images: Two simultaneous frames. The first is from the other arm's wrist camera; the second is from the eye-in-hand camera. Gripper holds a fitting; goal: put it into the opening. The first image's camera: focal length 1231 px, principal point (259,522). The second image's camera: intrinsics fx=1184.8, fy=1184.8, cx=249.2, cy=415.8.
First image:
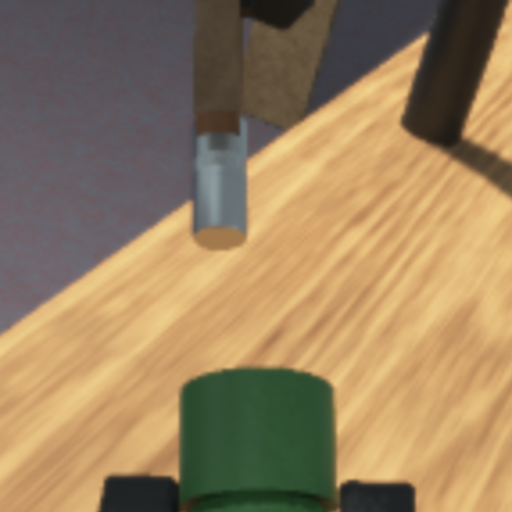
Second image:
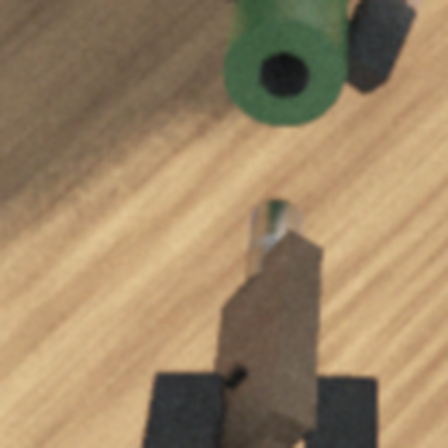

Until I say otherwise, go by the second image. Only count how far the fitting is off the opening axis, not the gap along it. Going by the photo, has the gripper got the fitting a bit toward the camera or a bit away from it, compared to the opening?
A bit away from the camera, 8.6 mm.
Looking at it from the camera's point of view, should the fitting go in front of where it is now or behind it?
front
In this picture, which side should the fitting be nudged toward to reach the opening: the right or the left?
It should be nudged toward the left.
